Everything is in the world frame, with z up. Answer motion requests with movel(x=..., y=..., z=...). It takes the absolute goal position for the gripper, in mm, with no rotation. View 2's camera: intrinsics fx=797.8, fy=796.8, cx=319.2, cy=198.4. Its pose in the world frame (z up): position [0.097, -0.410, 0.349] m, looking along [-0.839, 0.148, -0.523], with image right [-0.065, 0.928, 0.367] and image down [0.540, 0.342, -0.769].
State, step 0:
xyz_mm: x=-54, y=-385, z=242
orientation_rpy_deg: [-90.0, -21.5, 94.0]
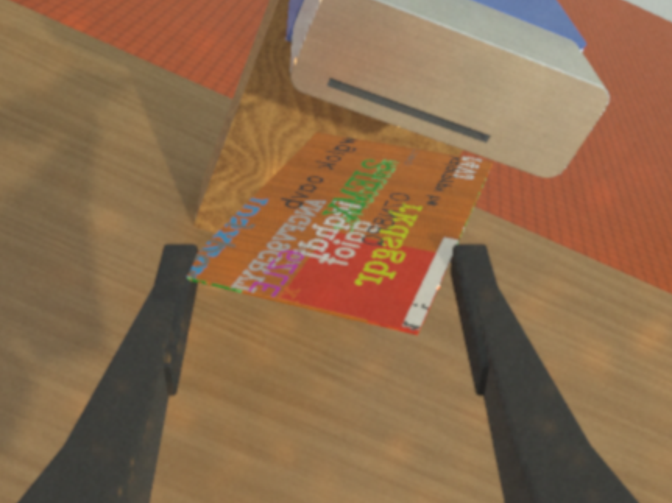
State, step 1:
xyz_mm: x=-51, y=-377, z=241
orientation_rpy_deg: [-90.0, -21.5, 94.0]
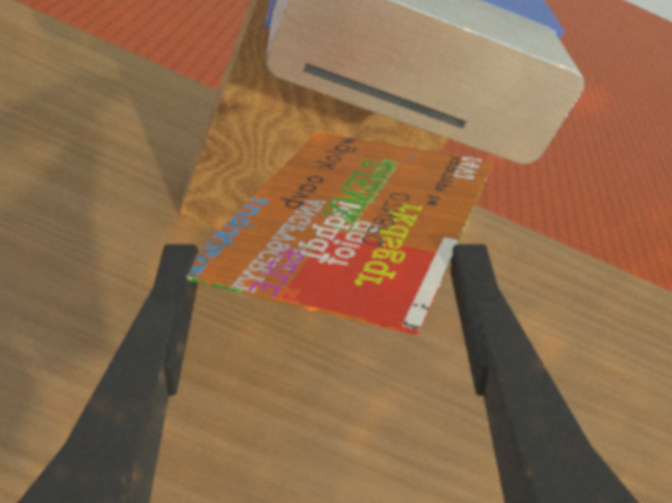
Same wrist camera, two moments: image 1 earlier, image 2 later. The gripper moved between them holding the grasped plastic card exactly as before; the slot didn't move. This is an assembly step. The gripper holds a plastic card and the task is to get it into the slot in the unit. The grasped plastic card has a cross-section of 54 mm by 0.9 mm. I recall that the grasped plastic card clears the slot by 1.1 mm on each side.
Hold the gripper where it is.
movel(x=-51, y=-377, z=241)
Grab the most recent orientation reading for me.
[-90.0, -21.5, 94.0]
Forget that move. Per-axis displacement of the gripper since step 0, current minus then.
x=3, y=8, z=-1
